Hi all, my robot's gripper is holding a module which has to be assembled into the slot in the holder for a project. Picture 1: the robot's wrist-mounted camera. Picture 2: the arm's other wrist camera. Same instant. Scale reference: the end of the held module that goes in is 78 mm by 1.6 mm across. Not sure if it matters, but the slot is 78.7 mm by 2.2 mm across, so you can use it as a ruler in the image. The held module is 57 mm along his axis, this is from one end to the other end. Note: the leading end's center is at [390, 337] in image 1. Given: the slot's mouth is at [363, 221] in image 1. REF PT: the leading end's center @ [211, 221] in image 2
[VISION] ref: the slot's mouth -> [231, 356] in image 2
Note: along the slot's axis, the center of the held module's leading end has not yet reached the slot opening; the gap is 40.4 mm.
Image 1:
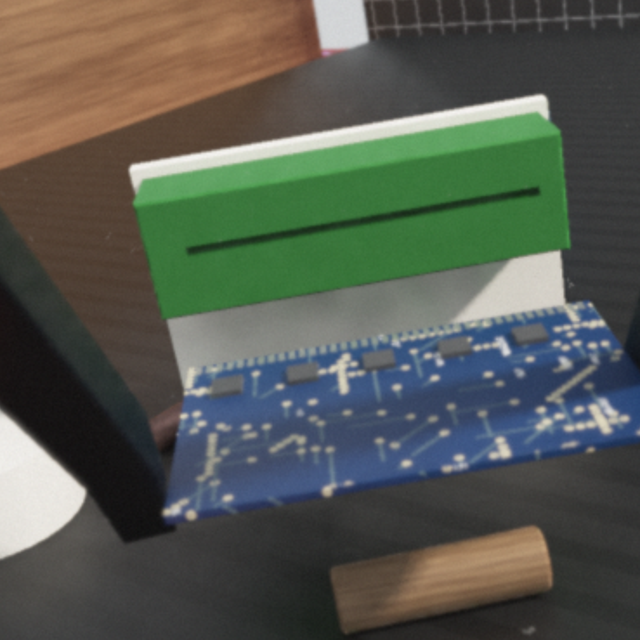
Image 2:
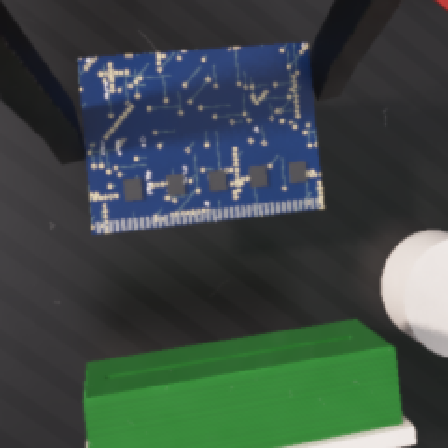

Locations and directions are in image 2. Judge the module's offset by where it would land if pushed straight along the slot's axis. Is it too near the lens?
No
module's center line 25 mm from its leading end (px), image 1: [402, 389]
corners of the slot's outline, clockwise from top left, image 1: [190, 246], [534, 187], [535, 197], [192, 256]
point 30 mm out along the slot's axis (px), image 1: [376, 263]
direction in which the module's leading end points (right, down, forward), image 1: [-0.09, -0.43, 0.90]
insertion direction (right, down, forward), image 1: [-0.10, -0.43, 0.90]
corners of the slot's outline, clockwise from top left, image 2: [107, 375], [345, 336], [348, 338], [107, 378]
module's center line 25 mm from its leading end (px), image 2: [204, 146]
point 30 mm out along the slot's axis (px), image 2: [221, 260]
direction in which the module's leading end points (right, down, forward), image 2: [0.09, 1.00, -0.02]
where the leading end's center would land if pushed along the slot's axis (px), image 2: [223, 342]
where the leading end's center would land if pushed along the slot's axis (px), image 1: [372, 273]
